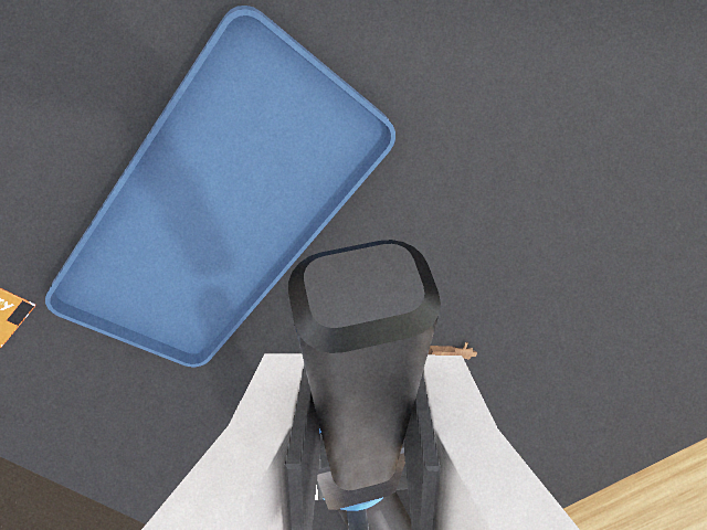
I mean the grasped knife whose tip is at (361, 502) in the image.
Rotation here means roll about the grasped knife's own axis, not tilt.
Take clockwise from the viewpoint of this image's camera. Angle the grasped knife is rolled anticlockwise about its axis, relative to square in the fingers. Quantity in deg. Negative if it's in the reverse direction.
14

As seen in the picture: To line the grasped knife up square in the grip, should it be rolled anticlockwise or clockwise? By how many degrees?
Clockwise, 14°
